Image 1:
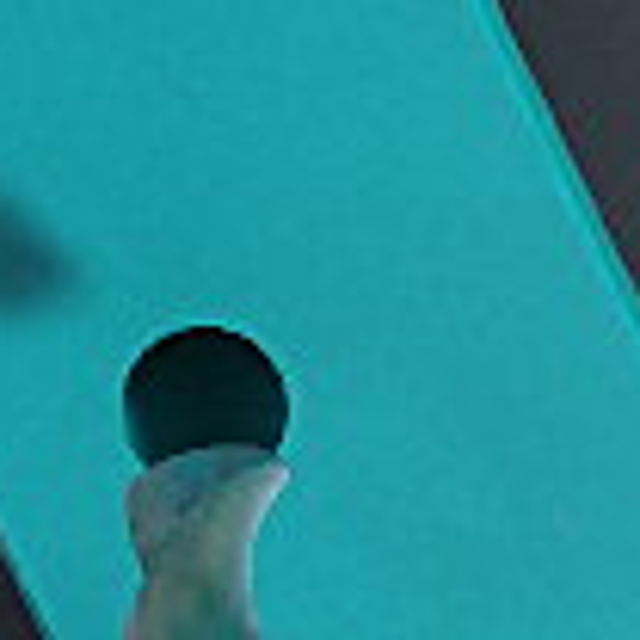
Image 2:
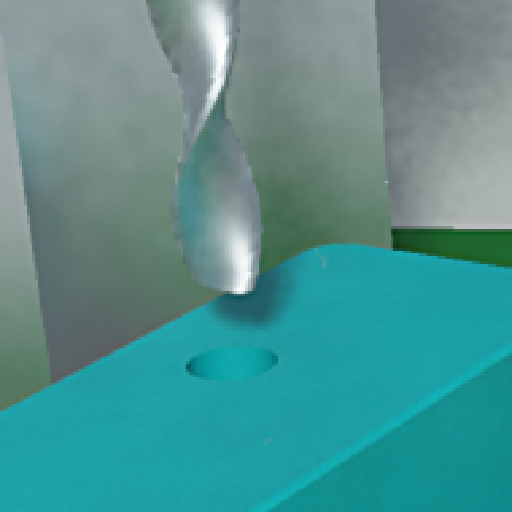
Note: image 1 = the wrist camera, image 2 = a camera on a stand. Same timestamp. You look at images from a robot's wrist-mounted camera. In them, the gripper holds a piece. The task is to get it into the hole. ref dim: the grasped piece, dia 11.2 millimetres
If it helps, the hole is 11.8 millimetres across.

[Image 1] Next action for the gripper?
It's lined up and straight, so push it straight in.
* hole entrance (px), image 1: (204, 409)
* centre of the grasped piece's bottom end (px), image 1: (207, 485)
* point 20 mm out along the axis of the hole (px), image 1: (209, 554)
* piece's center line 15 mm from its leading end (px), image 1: (210, 605)
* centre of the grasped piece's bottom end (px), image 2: (223, 281)
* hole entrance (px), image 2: (232, 363)
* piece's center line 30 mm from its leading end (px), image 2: (197, 46)
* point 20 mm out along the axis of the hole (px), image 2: (216, 213)
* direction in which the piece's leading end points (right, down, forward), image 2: [0.06, 0.90, 0.44]
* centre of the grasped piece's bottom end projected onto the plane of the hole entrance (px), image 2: (232, 363)
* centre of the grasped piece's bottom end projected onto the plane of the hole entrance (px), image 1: (204, 409)
